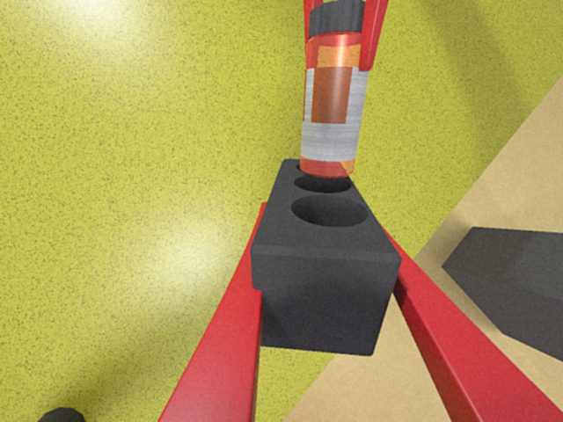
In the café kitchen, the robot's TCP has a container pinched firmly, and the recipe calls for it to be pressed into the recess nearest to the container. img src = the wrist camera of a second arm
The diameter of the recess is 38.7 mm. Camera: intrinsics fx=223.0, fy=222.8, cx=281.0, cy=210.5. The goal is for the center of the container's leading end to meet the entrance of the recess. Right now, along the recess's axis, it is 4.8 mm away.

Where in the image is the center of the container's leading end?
[326, 171]

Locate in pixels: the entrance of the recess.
[322, 183]

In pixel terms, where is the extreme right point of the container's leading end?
[350, 172]

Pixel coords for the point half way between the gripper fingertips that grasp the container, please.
[334, 74]

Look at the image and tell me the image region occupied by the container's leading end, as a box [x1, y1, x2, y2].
[302, 165, 350, 178]

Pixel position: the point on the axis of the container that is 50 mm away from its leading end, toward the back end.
[334, 93]

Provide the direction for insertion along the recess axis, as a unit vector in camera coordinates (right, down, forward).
[-0.01, 0.90, 0.43]

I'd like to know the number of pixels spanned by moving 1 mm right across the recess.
1.5

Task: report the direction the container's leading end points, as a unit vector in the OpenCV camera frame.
[-0.01, 0.90, 0.43]

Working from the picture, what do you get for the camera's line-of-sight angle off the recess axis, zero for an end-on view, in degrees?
72 degrees

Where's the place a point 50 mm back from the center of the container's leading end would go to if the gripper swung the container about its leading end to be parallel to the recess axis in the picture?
[334, 93]

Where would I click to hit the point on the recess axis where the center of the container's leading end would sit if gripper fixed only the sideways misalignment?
[322, 176]

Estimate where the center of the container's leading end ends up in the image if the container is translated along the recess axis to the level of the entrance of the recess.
[325, 177]

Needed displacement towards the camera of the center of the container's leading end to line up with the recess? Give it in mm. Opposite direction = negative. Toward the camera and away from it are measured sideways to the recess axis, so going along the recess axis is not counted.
+13.4

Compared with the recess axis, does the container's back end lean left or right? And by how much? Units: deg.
0 degrees

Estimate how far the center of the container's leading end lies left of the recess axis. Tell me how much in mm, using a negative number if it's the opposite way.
-1.9

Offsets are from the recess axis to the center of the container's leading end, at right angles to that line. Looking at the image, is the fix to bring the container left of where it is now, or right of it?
The fix is to bring it left.
